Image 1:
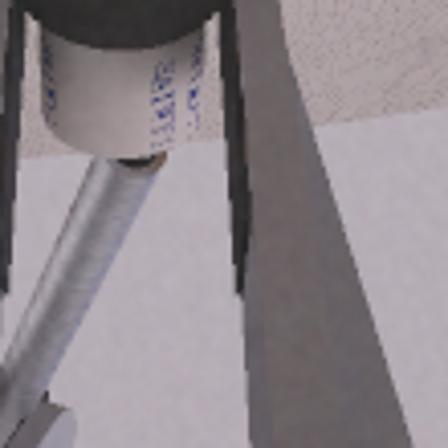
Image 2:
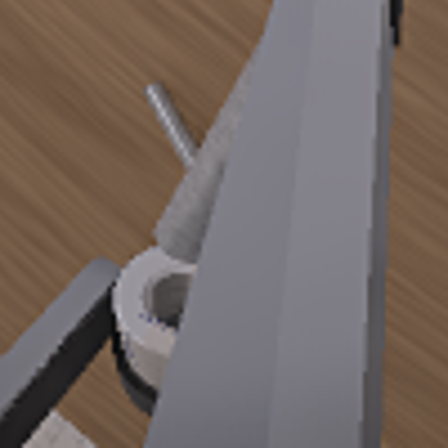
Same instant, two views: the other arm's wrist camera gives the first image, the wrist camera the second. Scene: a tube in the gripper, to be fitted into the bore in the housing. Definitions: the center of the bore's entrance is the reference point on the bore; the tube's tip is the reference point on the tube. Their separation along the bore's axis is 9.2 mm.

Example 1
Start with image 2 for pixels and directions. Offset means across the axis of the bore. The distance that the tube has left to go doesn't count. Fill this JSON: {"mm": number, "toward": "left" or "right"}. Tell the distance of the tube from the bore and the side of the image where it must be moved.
{"mm": 1.4, "toward": "left"}
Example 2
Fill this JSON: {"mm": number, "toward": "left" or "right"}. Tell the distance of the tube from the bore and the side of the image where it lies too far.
{"mm": 1.4, "toward": "right"}
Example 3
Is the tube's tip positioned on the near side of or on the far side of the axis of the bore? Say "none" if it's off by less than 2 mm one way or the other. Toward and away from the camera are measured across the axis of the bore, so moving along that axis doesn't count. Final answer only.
far side
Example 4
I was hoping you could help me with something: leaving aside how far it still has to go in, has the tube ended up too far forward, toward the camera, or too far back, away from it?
back
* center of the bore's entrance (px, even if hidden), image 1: (122, 108)
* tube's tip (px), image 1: (133, 149)
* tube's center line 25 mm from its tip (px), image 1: (84, 252)
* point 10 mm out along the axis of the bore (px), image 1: (122, 179)
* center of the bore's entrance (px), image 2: (181, 298)
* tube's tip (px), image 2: (185, 238)
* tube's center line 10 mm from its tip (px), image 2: (211, 194)
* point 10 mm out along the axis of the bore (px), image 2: (176, 265)
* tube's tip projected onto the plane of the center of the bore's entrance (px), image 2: (189, 269)
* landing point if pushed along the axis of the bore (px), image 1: (133, 83)
